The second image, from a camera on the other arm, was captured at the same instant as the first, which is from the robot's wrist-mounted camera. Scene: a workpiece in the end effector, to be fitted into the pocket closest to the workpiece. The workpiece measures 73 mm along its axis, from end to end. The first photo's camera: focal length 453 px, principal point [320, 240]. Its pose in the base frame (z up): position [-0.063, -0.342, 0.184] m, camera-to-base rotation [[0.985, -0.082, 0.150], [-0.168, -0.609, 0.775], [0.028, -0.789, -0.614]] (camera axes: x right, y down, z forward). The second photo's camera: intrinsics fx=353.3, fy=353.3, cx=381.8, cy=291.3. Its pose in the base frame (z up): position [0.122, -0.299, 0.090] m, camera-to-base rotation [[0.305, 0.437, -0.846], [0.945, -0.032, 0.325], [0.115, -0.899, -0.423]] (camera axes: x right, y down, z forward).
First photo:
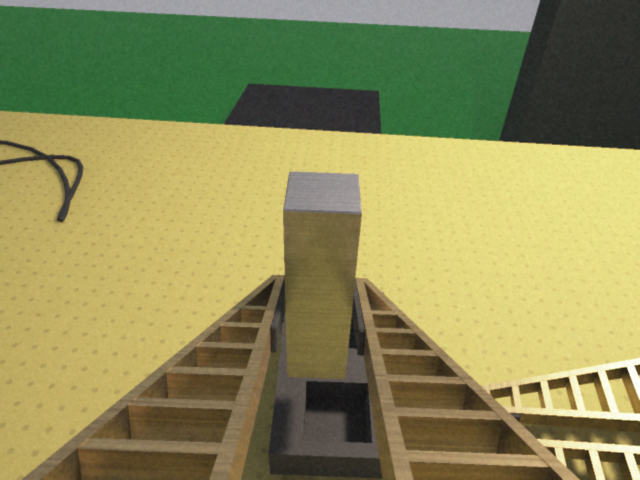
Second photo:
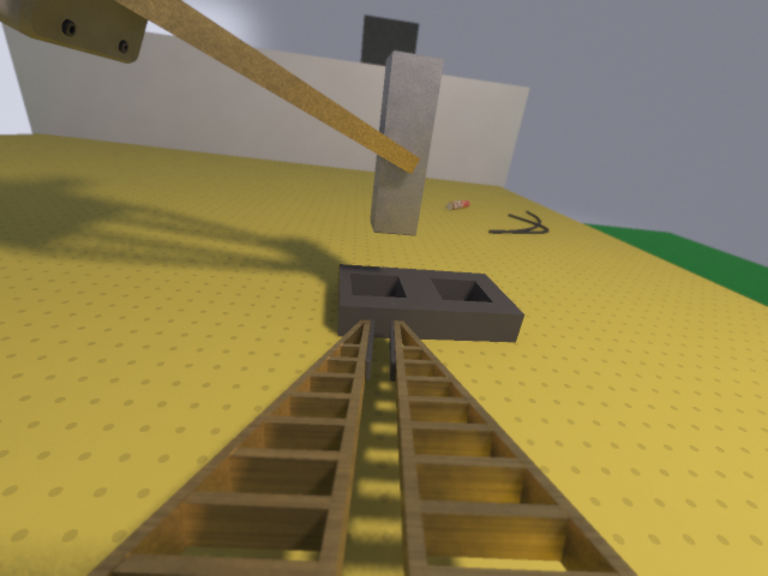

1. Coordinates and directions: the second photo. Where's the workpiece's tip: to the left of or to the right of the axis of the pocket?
Right
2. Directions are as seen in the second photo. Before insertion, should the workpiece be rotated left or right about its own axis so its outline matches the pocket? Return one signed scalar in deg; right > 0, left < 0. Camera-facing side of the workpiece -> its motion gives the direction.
0
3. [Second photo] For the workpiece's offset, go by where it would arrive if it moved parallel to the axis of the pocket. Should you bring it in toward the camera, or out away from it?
In toward the camera
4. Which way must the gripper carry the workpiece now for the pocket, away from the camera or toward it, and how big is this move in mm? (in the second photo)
Toward the camera, 9.9 mm.
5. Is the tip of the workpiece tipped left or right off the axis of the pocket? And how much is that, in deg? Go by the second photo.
0°
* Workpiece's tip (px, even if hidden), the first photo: [317, 355]
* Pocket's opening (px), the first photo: [337, 410]
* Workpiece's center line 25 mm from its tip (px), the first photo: [318, 309]
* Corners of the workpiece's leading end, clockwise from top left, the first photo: [292, 333], [342, 335], [343, 378], [288, 376]
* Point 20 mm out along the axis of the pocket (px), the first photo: [340, 380]
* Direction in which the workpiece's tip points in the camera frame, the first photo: [-0.03, 0.79, 0.61]
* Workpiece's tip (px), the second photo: [391, 228]
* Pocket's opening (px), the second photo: [377, 284]
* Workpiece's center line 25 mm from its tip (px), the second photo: [398, 177]
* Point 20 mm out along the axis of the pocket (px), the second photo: [381, 247]
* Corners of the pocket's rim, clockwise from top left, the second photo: [350, 273], [398, 276], [406, 297], [352, 295]
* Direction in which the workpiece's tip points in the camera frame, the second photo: [-0.12, 0.90, 0.42]
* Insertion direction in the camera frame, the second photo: [-0.12, 0.90, 0.42]
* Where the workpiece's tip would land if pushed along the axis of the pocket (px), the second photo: [385, 278]
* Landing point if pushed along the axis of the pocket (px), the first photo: [315, 397]
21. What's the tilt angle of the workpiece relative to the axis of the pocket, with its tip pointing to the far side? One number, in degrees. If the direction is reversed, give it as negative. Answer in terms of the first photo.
0
